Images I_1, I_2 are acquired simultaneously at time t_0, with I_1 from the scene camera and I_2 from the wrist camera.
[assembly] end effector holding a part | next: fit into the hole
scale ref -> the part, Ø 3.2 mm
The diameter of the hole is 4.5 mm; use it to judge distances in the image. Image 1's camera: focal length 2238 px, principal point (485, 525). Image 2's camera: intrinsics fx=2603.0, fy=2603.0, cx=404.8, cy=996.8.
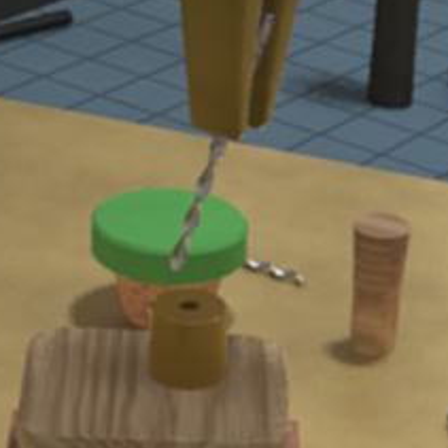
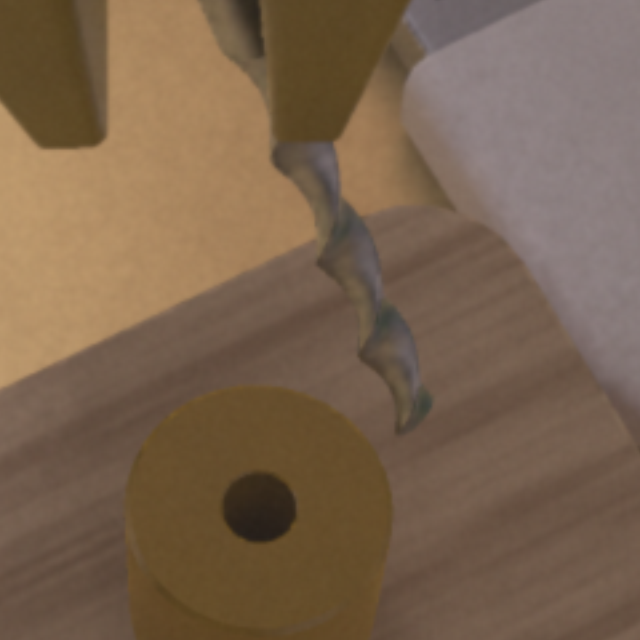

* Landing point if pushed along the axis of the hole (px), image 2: (397, 499)
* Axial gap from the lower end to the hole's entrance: 12.0 mm
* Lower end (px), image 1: (173, 268)

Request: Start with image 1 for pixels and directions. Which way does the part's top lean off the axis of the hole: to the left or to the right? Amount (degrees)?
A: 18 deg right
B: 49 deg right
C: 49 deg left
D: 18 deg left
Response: A
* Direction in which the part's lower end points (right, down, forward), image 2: [0.25, 0.37, 0.90]
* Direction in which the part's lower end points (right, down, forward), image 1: [-0.38, 0.88, 0.28]
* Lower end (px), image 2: (414, 414)
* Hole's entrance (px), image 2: (259, 506)
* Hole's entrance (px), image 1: (189, 305)
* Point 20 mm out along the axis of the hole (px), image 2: (270, 357)
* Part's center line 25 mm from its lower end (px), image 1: (215, 155)
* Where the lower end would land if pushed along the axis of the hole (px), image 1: (172, 320)

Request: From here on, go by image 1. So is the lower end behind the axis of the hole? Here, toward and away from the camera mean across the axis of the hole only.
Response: No

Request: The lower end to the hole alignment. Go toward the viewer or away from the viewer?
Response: Away

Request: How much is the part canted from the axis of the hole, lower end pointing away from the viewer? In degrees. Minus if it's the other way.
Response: -12

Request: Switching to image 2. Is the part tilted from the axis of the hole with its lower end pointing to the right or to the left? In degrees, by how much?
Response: 20 deg right

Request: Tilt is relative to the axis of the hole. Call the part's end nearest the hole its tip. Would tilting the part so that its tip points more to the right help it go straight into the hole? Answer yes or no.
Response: no
